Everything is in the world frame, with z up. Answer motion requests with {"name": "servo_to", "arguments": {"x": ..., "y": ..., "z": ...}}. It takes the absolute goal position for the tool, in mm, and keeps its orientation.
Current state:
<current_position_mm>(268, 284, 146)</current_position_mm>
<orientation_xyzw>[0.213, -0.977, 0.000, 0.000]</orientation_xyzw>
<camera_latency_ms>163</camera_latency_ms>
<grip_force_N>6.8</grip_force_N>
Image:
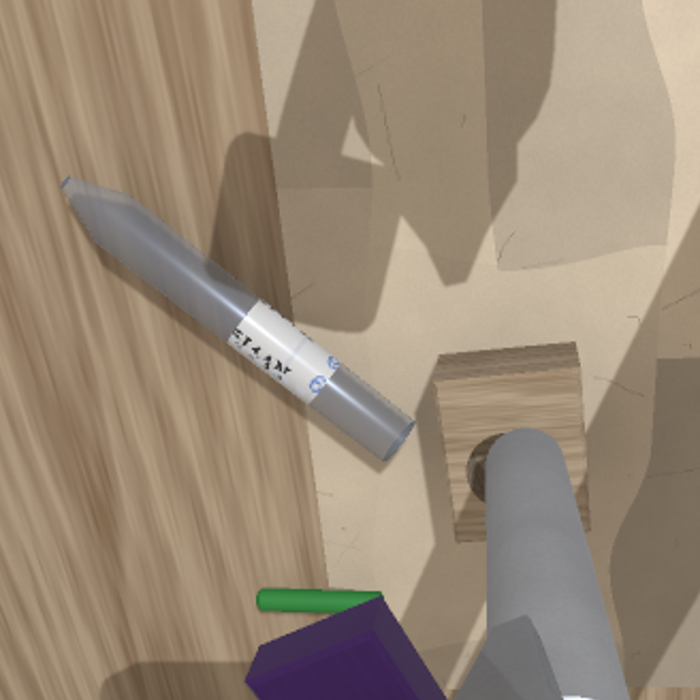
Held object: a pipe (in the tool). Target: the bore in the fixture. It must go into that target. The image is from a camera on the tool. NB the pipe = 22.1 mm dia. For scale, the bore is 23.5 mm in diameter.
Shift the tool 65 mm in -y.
{"name": "servo_to", "arguments": {"x": 268, "y": 219, "z": 146}}
